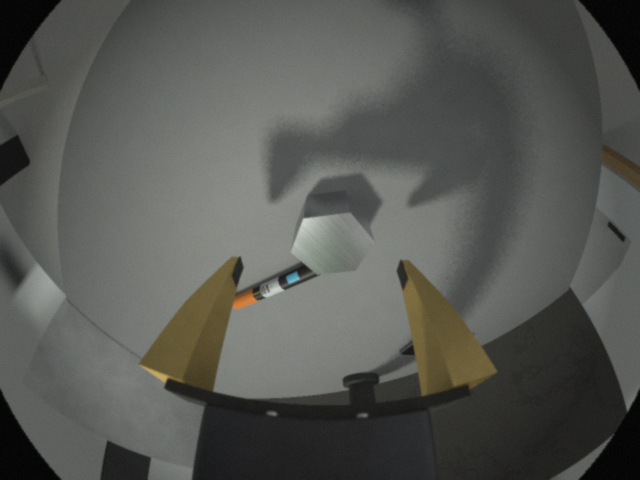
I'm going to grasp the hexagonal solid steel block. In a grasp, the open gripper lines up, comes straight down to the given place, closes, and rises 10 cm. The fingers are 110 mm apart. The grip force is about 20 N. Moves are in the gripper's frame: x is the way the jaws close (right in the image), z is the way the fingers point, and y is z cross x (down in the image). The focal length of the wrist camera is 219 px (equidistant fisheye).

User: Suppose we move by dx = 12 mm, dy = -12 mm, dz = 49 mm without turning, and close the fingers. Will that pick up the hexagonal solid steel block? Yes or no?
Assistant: Yes

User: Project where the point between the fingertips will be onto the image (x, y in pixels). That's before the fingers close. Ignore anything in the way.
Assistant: (335, 213)

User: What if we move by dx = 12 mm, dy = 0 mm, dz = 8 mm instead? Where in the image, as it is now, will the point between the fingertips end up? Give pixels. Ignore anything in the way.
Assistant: (336, 257)

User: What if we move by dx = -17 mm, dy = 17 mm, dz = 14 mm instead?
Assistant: (298, 267)

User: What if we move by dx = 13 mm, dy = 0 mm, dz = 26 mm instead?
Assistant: (337, 241)

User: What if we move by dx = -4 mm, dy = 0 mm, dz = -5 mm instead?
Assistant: (314, 269)

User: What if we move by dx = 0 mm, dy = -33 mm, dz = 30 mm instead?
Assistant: (321, 199)

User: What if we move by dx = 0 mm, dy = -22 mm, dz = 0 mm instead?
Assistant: (320, 238)

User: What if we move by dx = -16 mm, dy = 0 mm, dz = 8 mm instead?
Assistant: (297, 256)
